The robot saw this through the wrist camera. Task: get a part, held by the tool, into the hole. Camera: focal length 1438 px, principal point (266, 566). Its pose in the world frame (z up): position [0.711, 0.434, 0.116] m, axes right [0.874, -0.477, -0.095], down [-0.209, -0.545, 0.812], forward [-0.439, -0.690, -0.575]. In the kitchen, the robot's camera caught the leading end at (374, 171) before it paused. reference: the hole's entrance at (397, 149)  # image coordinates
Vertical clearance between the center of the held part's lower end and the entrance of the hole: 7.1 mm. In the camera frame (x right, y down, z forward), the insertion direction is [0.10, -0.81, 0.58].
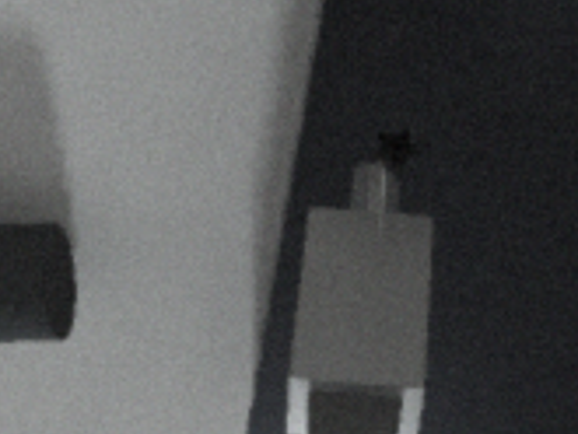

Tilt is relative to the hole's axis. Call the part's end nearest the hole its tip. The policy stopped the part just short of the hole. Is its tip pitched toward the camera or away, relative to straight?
Its tip is pitched toward the camera.
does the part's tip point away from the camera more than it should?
no
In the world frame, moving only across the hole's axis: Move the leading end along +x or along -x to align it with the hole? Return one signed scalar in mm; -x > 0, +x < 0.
0.0
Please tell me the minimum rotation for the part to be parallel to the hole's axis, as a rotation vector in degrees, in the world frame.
[-2, 2, 0]
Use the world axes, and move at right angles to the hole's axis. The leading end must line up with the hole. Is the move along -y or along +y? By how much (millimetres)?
3.7 mm -y
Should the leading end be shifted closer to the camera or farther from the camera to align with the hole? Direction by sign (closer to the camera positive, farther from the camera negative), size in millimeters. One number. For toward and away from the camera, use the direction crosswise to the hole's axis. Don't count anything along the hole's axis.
-3.2
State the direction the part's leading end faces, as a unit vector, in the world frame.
[0.03, 0.04, -1.00]
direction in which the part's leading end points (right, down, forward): [0.10, -0.84, 0.53]
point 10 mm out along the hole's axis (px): (392, 227)
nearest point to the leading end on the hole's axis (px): (393, 203)
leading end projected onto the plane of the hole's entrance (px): (379, 117)
